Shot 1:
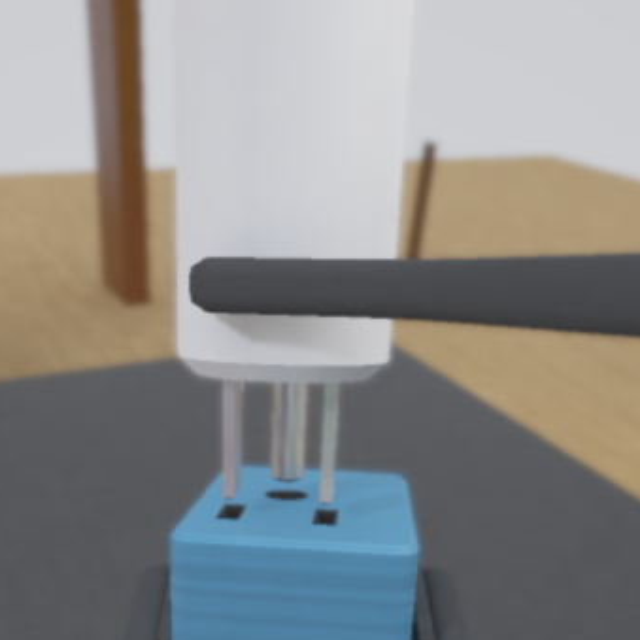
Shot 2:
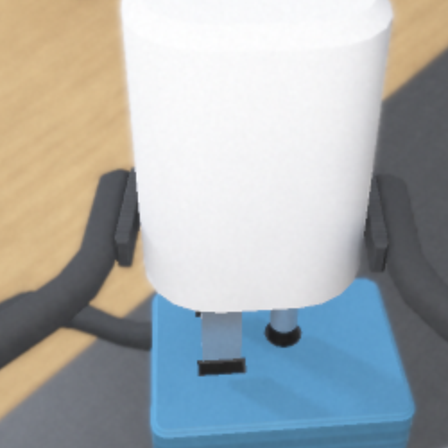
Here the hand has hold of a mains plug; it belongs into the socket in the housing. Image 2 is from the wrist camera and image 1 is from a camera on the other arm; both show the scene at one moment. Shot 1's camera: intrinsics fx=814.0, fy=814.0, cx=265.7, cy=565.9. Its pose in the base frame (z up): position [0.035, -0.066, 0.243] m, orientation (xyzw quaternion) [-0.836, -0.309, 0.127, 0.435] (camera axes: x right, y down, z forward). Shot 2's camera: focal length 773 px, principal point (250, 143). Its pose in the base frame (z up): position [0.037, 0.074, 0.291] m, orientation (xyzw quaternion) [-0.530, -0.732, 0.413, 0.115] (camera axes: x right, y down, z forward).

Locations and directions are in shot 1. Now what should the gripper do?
It's lined up and straight, so guide it straight in.
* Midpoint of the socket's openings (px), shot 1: (282, 504)
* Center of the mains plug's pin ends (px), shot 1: (282, 488)
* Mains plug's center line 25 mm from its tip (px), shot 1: (288, 299)
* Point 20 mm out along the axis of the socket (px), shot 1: (287, 358)
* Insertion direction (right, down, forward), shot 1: [-0.03, 0.95, 0.33]
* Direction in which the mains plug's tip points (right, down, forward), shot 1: [-0.02, 0.95, 0.32]
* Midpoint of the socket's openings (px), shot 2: (249, 334)
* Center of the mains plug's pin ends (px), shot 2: (249, 325)
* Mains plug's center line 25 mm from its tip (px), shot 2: (251, 214)
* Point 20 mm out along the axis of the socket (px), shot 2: (250, 249)
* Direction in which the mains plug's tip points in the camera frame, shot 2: [-0.02, 0.81, 0.58]
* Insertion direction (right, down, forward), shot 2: [-0.01, 0.81, 0.58]
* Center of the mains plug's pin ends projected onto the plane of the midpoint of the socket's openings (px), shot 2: (249, 334)
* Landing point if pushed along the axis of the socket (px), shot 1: (282, 504)
